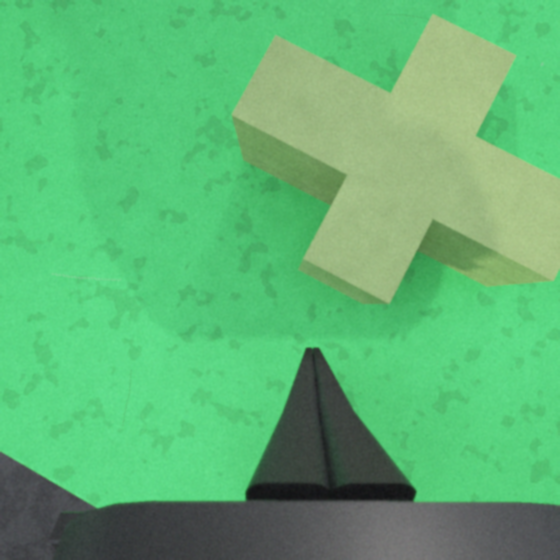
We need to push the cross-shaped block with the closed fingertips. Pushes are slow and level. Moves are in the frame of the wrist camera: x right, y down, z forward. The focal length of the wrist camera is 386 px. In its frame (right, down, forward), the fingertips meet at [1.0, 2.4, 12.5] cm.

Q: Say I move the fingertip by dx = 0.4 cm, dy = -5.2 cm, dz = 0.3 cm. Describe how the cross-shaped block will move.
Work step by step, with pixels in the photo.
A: The push goes from [311, 353] to [324, 193].
In the photo, it goes mostly up.
The center of mass is at [393, 175].
The push's line passes left of the center of mass.
Pushing up, left of the center of mass, turns it clockwise.
Answer: It slides, and turns clockwise by about 20° (seen from above).

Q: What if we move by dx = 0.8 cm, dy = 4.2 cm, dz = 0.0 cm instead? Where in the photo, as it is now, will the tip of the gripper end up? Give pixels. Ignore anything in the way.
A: [335, 483]

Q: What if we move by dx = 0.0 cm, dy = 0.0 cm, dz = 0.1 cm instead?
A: [311, 354]

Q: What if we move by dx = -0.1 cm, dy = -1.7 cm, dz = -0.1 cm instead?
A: [307, 300]

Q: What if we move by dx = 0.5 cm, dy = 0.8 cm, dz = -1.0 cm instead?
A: [330, 388]

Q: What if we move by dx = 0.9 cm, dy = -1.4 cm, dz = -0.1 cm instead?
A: [340, 310]
